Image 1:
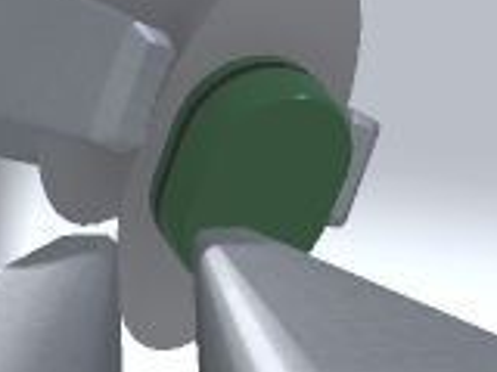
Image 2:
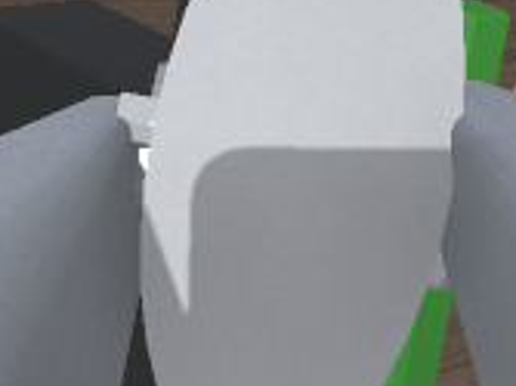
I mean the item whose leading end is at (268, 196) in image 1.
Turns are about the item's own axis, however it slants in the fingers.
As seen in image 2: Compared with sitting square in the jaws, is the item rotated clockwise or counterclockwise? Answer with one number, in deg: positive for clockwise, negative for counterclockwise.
13
